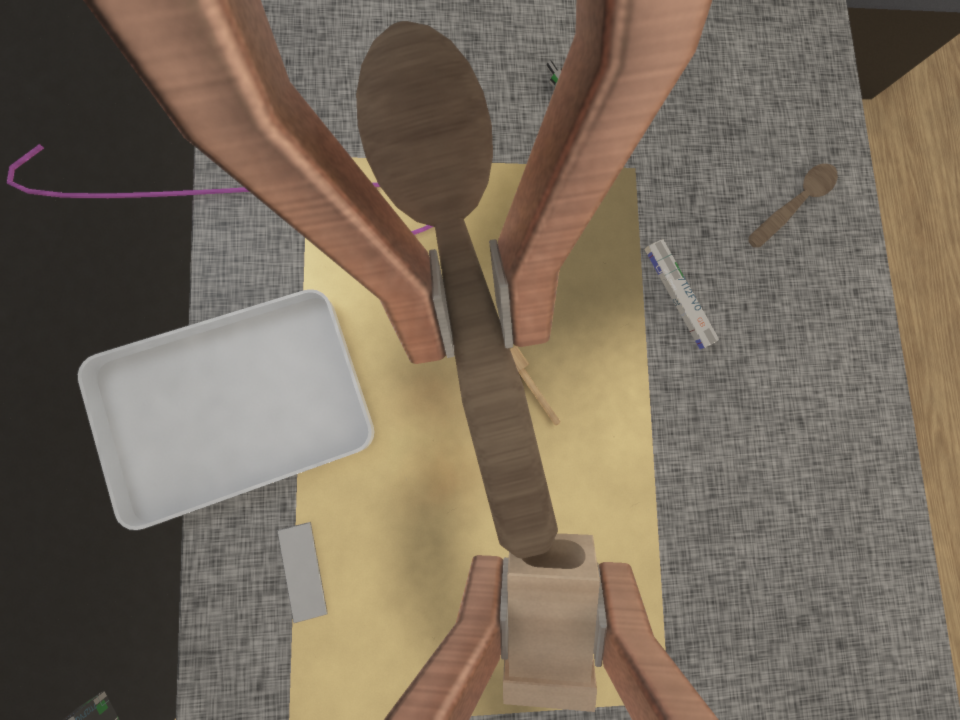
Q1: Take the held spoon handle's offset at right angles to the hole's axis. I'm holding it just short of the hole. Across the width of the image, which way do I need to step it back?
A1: To the right.
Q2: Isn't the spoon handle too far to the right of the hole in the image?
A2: No
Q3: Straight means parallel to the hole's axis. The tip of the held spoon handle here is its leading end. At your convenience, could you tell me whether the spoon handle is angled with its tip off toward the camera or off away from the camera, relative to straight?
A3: Toward
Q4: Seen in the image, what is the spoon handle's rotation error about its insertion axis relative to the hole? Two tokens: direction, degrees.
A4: anticlockwise 9
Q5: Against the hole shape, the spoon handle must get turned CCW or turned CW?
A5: CW
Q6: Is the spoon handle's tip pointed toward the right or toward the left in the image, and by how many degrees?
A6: Toward the right, 14°
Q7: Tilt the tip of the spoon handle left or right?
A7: Left
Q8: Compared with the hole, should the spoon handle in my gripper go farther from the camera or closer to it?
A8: It should go farther from the camera.
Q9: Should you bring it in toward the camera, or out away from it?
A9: Out away from it
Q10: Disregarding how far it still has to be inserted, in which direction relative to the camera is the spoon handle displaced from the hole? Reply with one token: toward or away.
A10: toward
